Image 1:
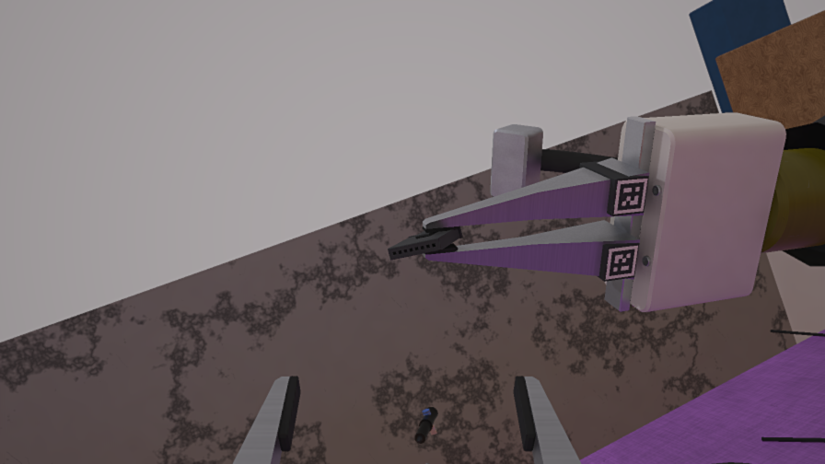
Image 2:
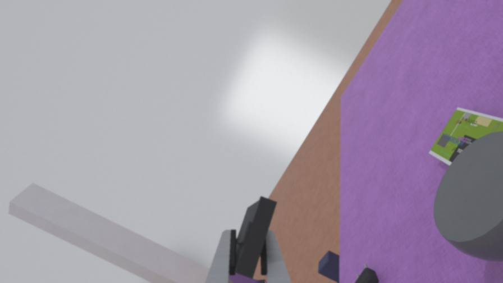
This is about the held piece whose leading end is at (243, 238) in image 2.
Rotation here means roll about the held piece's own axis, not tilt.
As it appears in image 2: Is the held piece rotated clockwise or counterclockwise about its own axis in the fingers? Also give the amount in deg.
19.3° clockwise
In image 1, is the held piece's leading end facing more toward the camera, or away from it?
Toward
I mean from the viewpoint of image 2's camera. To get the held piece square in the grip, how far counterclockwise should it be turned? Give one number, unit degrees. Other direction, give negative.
+19.3
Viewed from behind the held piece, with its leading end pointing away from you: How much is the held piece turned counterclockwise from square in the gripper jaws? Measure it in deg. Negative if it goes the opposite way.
-19.3
